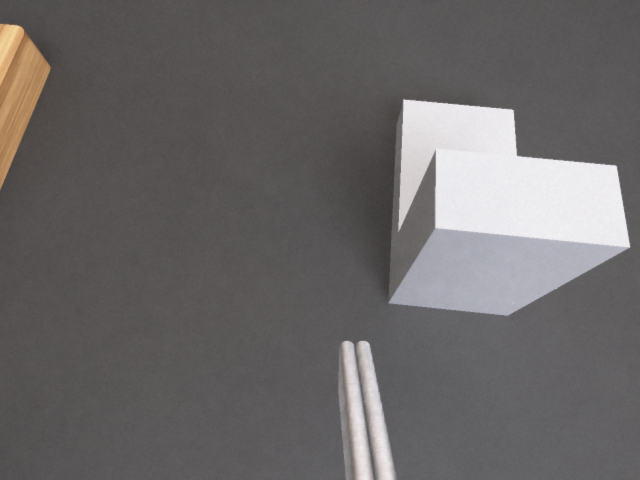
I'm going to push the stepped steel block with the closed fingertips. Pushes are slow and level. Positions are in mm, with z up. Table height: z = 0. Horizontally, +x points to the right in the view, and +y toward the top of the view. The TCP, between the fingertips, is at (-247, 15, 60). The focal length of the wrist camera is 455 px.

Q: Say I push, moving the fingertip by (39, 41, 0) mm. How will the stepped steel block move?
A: It slides along with almost no turn.

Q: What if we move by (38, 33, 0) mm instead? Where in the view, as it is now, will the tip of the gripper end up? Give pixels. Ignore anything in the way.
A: (491, 241)

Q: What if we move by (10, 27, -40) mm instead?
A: (370, 298)
